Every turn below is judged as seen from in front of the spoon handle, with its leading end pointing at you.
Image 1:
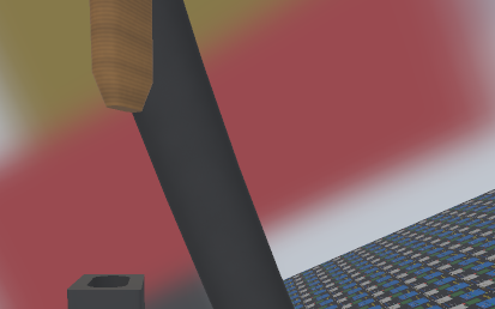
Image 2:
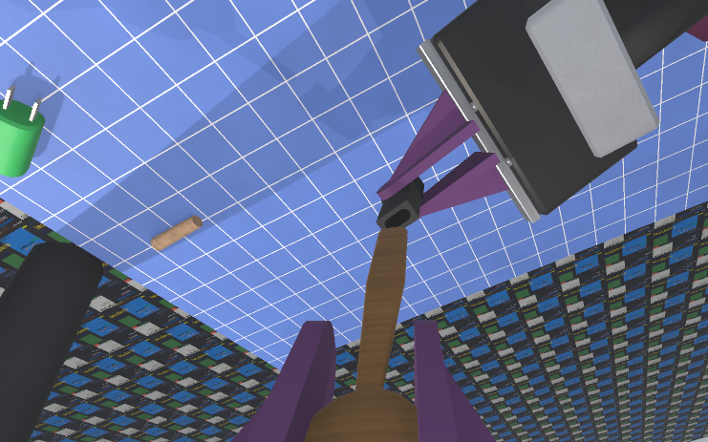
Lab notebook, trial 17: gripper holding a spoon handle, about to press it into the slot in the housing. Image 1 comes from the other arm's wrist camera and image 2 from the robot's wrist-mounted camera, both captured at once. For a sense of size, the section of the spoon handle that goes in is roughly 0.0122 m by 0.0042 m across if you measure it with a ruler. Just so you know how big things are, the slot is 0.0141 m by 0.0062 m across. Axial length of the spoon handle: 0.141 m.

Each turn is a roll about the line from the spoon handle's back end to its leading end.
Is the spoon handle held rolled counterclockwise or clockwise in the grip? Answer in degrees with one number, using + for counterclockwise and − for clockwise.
-6.7
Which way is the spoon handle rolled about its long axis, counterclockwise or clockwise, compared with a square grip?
Clockwise
